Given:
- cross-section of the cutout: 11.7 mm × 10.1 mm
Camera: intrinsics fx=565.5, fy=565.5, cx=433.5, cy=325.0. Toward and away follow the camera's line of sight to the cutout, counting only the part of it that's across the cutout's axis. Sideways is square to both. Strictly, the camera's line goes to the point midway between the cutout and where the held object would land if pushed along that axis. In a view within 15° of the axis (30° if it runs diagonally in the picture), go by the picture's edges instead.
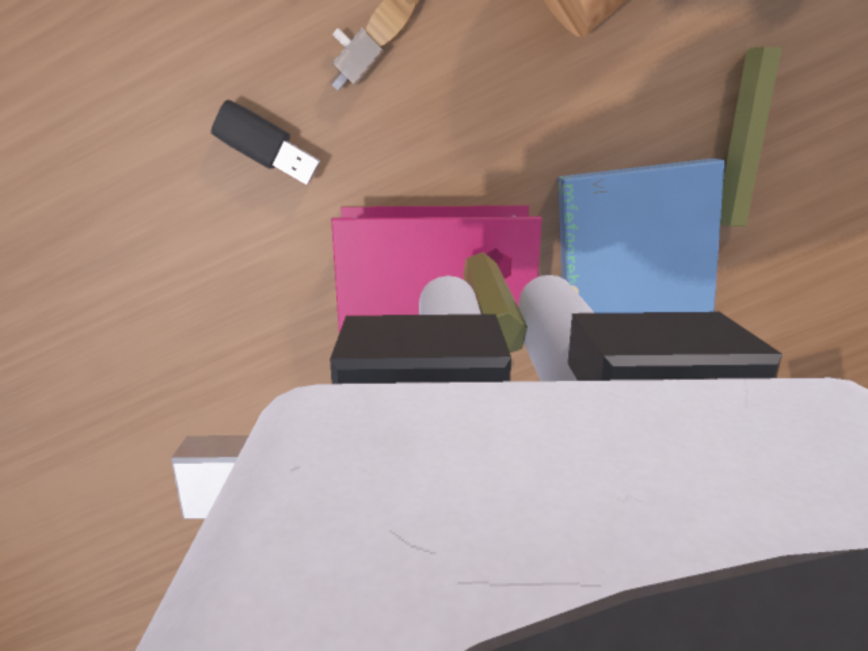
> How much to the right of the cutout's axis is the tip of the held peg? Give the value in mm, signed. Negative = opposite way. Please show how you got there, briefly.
Tip at (479, 268), cutout at (495, 266)
Gap along the axis ≈ 6.2 mm
Pushed straight in, it lands at (477, 263)
Its miss has a component of 15.0 px left
Scale that way ≈ 3.24 px/mm
Offset = 15.0 / 3.24 = 4.6 mm
Answer: -4.6
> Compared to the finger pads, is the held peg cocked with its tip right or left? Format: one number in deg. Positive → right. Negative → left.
0
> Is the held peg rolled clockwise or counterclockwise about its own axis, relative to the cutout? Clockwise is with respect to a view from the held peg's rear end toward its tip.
Clockwise
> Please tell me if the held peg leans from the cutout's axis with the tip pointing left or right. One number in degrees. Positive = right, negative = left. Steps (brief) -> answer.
Tip at (479, 268)
50 mm back along its center line: (501, 328)
If it were straight, that would be at (501, 328)
The difference has a component of 0.0 px left
At about 4.62 px/mm, that's 0.0 / 4.62 = 0.0 mm
Its rear end leans asin(0.0 / 50) = 0° that way
Answer: 0
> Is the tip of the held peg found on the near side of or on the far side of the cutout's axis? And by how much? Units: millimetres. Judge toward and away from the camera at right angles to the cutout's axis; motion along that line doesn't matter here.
3.1 mm to the near side
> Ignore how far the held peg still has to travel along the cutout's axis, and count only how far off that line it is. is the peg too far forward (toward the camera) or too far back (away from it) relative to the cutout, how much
too far forward, 3.1 mm
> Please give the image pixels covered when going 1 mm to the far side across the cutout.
3.1
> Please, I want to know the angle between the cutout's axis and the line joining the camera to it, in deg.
17
